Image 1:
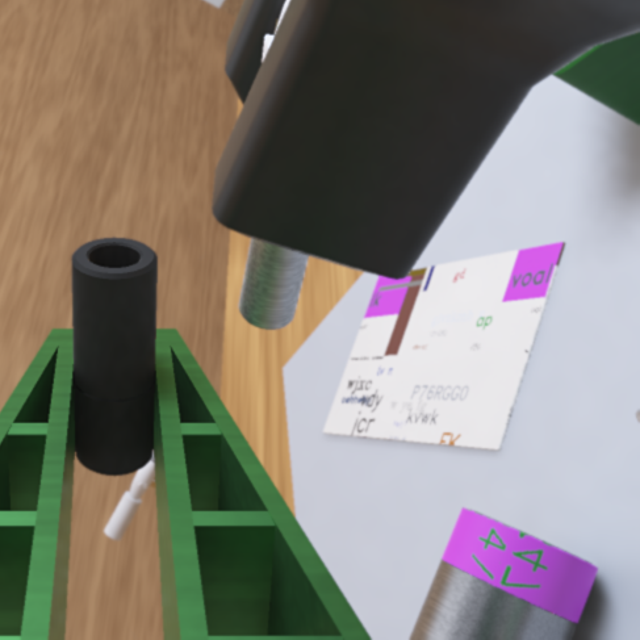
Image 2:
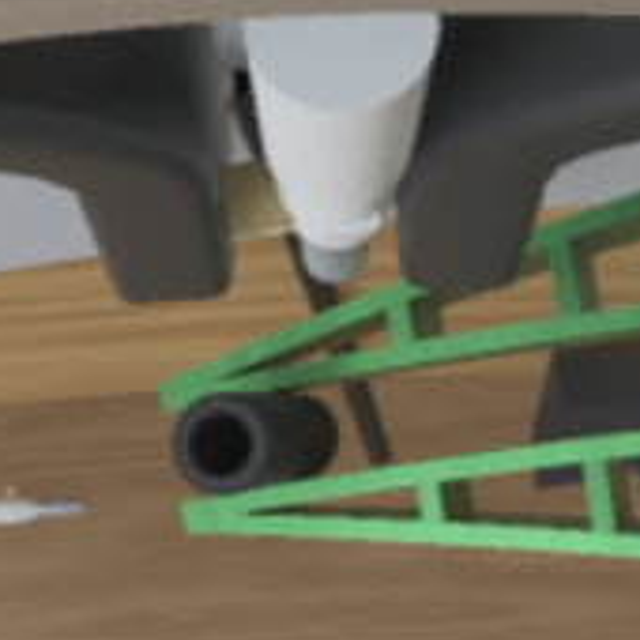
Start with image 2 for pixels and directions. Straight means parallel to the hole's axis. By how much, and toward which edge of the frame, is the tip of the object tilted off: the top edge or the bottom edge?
7° toward the bottom edge
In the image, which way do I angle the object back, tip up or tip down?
Tip up
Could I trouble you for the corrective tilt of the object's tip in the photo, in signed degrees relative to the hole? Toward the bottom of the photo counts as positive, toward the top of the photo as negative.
-7°
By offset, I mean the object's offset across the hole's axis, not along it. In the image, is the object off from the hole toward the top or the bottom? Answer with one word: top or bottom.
top
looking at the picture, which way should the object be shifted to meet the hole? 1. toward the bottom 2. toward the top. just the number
1
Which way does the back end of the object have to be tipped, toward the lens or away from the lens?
Away from the lens
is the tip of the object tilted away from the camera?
yes
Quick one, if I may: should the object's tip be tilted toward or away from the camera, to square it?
Toward
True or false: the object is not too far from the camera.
True
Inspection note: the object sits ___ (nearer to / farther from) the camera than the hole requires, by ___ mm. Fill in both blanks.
Nearer to, 7 mm
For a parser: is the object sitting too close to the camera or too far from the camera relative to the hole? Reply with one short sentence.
It is too close to the camera.
